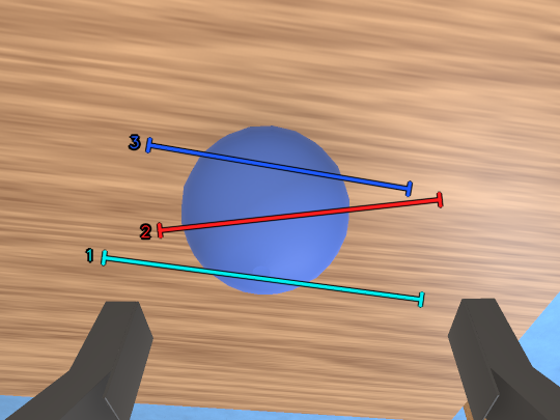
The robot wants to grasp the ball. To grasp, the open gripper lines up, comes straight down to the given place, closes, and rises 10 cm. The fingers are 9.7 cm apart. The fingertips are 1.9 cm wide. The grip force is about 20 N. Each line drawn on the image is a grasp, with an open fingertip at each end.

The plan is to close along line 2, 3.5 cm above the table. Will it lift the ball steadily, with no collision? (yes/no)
yes
